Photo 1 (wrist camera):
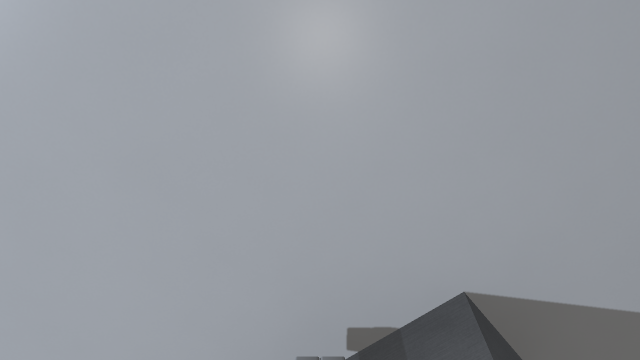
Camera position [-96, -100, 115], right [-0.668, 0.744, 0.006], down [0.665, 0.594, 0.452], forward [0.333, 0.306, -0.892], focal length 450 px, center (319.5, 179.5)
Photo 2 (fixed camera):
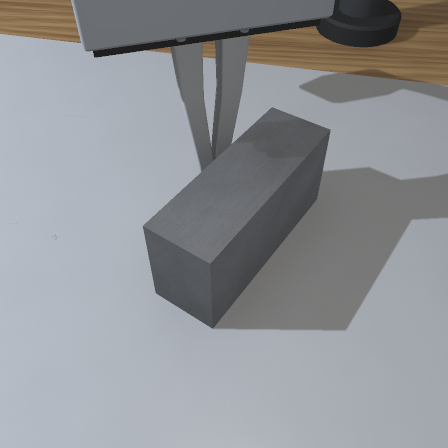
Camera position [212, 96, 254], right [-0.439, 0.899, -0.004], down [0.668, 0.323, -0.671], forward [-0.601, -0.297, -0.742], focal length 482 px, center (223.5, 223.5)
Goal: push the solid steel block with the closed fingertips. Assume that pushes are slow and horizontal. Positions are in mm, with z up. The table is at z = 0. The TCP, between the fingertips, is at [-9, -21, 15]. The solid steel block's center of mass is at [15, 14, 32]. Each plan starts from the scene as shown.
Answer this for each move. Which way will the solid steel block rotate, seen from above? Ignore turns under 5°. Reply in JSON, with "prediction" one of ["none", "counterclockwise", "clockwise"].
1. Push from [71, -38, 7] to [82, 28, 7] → {"prediction": "counterclockwise"}
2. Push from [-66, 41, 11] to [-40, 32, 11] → {"prediction": "none"}
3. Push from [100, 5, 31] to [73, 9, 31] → {"prediction": "none"}
